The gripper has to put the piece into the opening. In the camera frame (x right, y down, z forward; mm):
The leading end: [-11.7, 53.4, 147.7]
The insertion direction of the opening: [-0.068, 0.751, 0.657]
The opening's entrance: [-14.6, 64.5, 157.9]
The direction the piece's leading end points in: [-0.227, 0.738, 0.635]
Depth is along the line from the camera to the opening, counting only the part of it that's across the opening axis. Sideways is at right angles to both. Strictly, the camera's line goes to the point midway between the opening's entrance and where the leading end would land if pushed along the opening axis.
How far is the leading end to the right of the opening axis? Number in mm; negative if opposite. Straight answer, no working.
1.9
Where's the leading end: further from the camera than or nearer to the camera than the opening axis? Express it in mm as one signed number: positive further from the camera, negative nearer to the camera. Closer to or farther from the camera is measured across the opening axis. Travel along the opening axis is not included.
-0.5
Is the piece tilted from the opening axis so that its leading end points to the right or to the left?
Left
